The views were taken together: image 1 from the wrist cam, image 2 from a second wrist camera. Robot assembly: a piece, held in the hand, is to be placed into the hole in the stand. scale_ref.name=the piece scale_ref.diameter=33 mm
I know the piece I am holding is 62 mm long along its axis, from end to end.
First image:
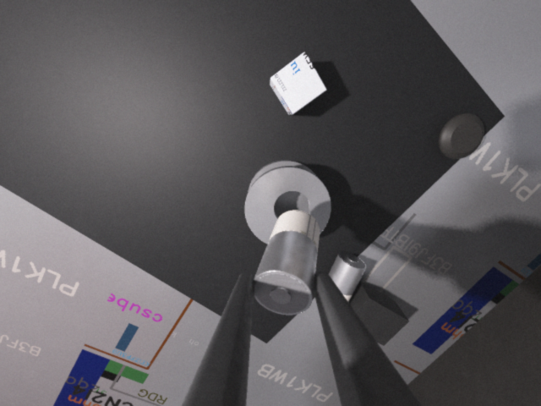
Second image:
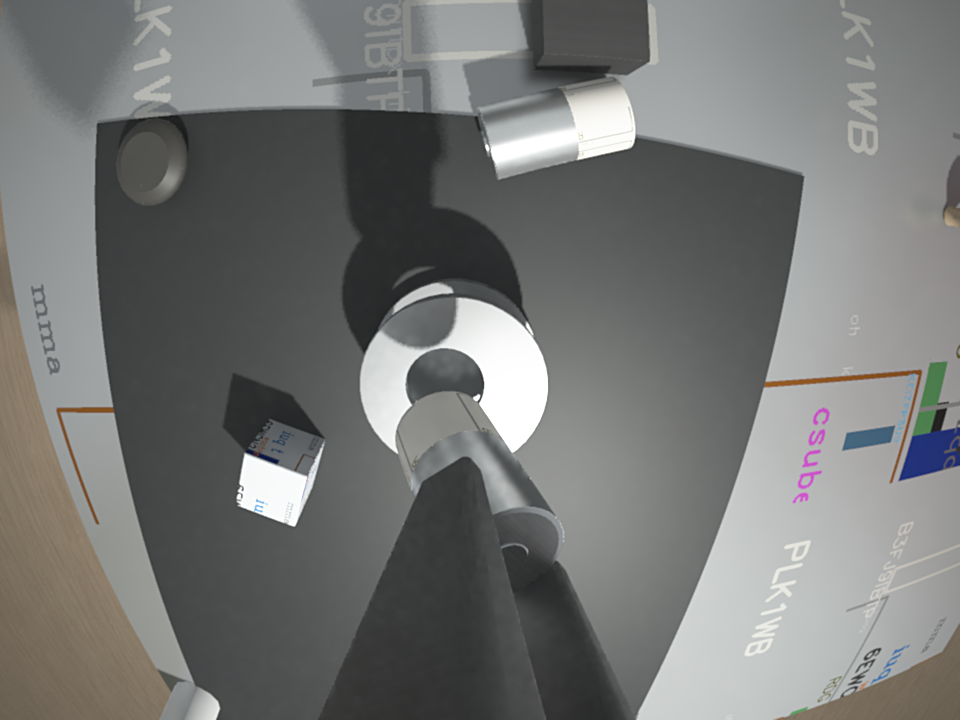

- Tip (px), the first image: [297, 229]
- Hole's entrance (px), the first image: [291, 208]
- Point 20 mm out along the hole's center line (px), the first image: [294, 216]
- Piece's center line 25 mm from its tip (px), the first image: [292, 250]
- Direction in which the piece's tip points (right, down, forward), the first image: [0.22, -0.48, 0.85]
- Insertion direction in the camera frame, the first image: [-0.03, -0.32, 0.95]
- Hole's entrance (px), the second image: [445, 386]
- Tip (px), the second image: [442, 433]
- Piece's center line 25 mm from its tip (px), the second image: [463, 476]
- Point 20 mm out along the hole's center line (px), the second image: [443, 405]
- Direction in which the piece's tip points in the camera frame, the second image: [-0.32, -0.41, 0.86]
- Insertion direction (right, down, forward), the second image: [-0.03, -0.32, 0.95]
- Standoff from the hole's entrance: 43.7 mm
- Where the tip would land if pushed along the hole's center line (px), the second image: [445, 386]
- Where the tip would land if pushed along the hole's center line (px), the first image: [291, 208]

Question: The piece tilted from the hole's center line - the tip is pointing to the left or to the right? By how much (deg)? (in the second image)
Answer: 17.3° left

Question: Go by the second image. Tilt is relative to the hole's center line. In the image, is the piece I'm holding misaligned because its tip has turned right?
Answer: No

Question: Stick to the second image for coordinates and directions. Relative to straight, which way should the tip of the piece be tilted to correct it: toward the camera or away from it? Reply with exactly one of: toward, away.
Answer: away

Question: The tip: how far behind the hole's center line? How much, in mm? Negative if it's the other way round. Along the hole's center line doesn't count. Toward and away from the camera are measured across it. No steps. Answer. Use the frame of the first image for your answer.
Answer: +0.1
